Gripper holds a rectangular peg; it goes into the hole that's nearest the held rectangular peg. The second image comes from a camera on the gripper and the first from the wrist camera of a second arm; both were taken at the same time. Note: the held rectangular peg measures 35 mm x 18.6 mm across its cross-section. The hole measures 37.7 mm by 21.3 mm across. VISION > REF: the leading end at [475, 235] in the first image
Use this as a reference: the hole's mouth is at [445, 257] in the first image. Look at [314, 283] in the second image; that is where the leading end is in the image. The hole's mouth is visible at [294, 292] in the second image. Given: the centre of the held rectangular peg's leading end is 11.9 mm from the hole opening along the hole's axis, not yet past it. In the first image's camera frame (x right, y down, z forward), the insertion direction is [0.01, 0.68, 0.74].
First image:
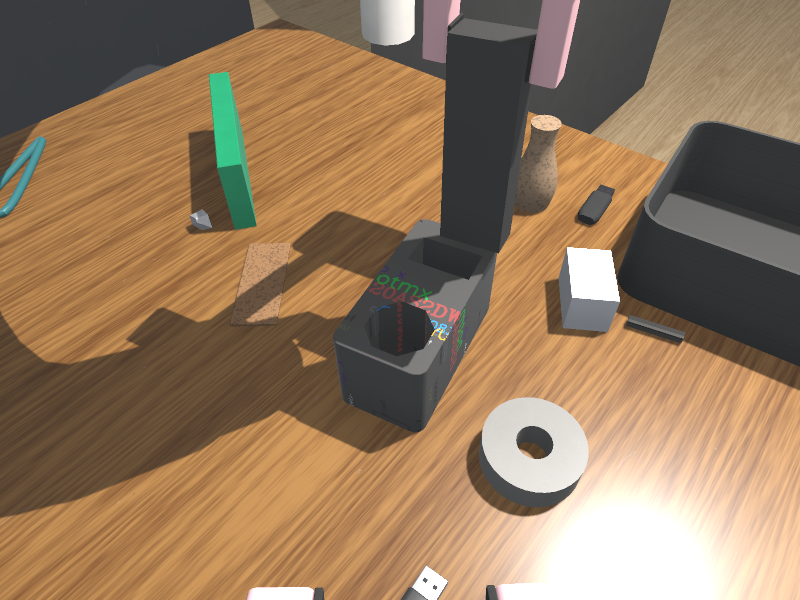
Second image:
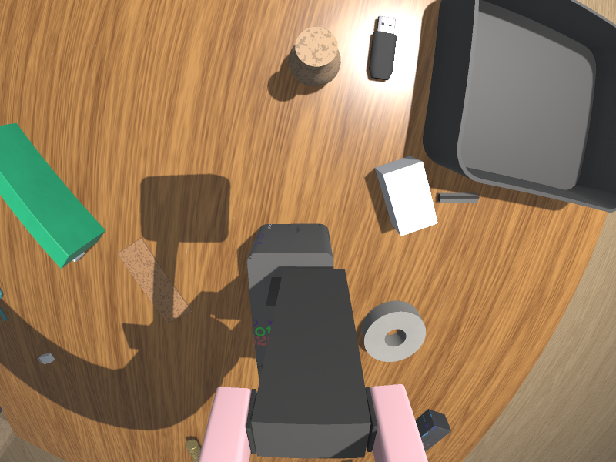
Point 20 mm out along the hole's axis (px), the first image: [447, 231]
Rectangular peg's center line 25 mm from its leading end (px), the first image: [478, 198]
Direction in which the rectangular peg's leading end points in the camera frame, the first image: [0.02, 0.70, 0.71]
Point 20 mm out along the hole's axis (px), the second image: [293, 309]
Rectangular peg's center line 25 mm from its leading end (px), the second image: [313, 305]
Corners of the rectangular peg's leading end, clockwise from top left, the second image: [283, 268], [345, 269], [343, 297], [284, 297]
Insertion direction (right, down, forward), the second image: [0.00, -0.34, 0.94]
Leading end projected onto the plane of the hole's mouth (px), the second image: [313, 274]
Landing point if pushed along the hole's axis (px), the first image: [473, 250]
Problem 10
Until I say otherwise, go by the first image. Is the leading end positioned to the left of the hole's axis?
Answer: No
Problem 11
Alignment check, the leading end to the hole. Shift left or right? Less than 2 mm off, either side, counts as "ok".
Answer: Left
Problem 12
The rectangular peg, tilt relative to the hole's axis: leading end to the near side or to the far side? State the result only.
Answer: Near side
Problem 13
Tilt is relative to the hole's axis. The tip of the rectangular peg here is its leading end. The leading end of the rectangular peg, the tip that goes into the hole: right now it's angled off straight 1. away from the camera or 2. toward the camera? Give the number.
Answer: 2
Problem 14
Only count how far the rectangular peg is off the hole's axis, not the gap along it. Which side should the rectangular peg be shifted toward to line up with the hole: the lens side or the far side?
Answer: the lens side
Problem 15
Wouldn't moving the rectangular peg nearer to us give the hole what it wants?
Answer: Yes
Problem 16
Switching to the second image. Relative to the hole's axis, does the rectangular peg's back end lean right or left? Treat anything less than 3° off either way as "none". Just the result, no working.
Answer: none
